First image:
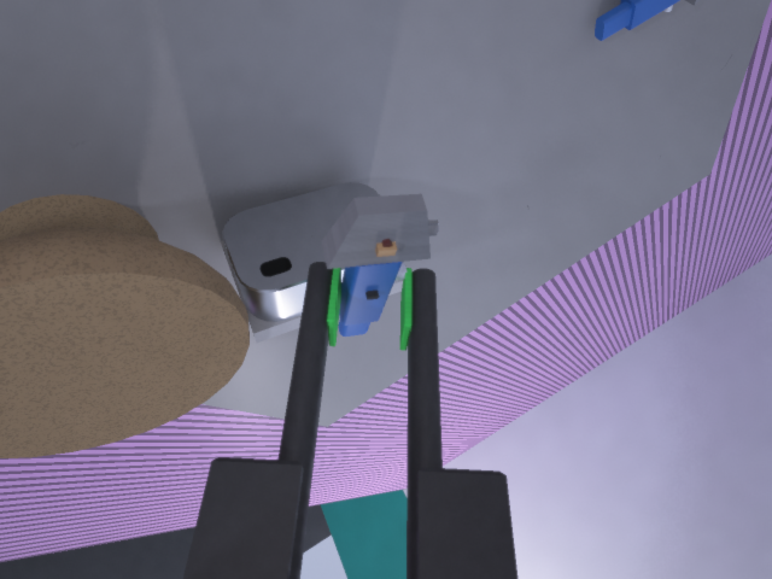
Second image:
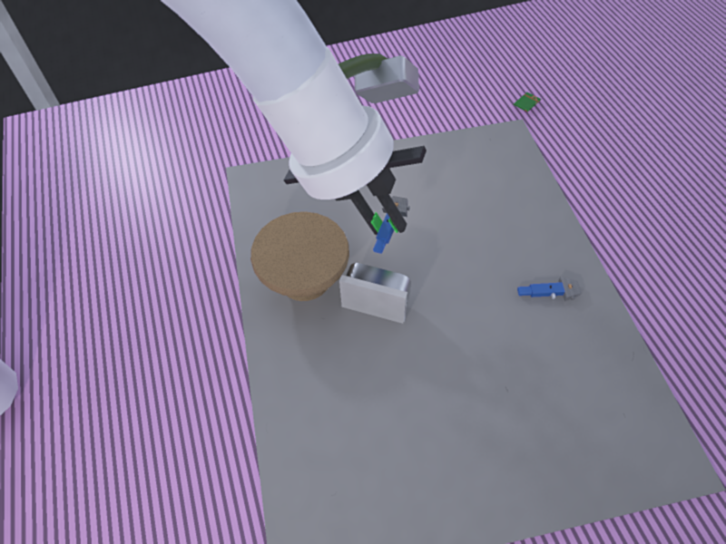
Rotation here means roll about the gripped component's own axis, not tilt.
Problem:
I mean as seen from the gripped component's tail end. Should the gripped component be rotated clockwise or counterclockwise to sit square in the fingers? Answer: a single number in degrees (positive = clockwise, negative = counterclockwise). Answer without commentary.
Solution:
15.6
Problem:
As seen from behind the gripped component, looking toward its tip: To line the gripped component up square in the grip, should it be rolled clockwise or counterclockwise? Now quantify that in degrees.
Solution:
Clockwise, 15.6°
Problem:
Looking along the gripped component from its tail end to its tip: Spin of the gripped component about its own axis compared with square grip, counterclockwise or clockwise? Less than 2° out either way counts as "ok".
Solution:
Counterclockwise
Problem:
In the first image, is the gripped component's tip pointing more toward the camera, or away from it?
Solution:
Away
